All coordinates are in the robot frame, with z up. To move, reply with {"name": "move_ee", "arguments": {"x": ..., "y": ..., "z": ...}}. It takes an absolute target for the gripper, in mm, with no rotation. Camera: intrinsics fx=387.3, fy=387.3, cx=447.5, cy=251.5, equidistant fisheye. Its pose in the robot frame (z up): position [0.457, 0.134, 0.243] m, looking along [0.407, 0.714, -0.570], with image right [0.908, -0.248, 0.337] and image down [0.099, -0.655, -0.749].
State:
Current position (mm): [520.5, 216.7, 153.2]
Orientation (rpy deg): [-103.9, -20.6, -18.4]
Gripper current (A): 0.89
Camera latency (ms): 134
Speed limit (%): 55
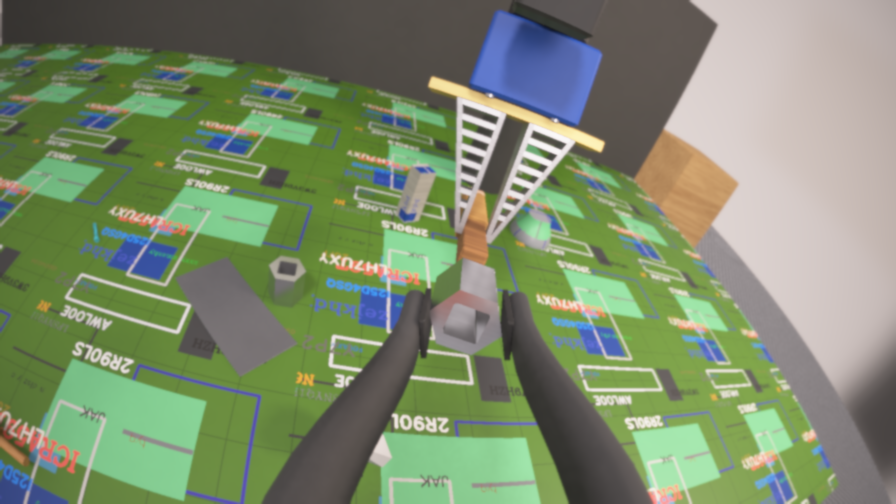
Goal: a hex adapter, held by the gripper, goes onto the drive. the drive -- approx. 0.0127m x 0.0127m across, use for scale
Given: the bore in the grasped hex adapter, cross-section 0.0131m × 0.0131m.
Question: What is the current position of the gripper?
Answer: [520.5, 216.7, 153.2]
